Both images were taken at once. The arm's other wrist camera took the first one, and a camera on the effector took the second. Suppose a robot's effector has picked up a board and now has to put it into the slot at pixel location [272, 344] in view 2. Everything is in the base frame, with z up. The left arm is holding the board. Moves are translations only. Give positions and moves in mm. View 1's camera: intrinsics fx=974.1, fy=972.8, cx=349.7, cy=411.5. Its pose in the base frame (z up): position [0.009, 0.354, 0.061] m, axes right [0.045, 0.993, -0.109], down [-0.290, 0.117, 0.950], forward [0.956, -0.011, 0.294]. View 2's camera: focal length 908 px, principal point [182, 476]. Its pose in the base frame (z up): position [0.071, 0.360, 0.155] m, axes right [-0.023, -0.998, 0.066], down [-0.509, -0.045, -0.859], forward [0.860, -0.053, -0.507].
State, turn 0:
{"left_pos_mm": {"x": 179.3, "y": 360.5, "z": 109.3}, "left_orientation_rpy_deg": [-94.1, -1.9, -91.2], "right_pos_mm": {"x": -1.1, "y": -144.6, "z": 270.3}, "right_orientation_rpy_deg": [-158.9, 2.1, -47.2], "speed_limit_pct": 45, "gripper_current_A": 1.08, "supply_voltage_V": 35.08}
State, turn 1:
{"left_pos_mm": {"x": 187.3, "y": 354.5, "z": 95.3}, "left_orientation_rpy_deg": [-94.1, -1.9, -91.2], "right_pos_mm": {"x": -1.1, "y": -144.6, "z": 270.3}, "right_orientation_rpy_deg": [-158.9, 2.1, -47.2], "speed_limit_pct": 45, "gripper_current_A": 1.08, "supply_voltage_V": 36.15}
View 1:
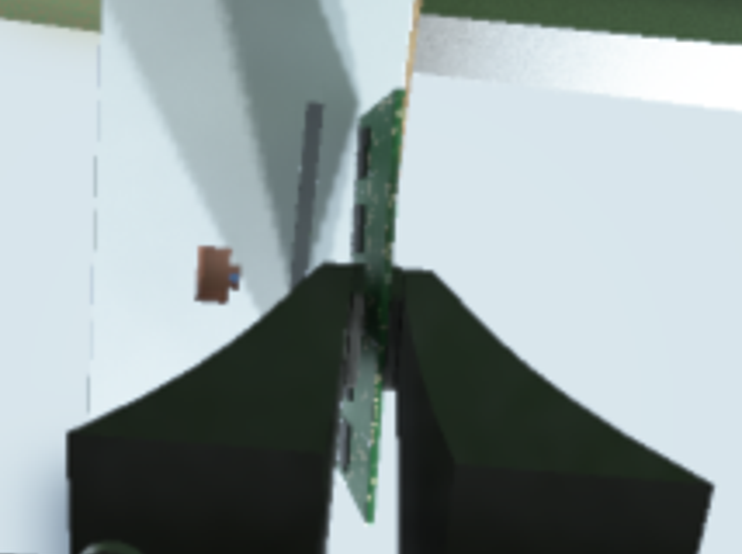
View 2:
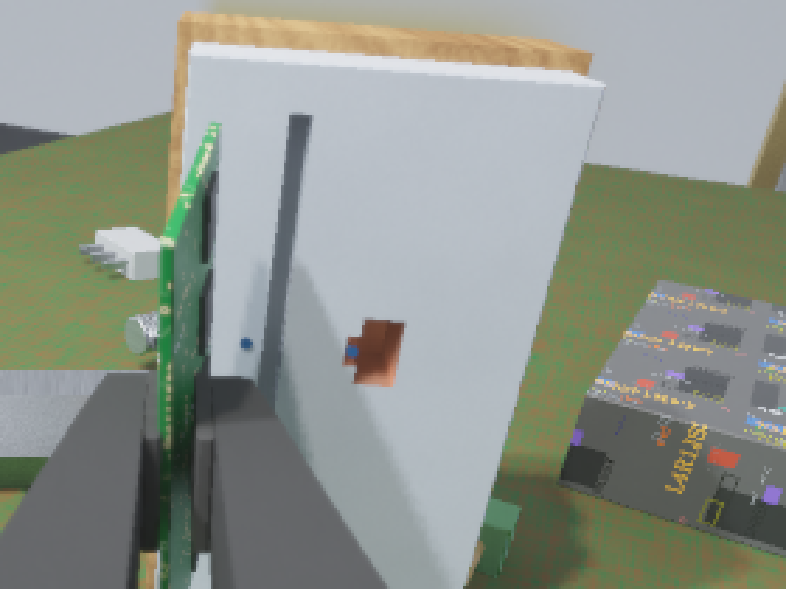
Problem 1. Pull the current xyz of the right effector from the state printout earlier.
{"x": -1.1, "y": -144.6, "z": 270.3}
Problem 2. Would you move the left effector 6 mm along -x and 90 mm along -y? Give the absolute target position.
{"x": 181.3, "y": 264.5, "z": 95.3}
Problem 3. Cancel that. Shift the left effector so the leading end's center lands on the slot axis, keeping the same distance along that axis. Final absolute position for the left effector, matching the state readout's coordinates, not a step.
{"x": 186.5, "y": 343.4, "z": 94.5}
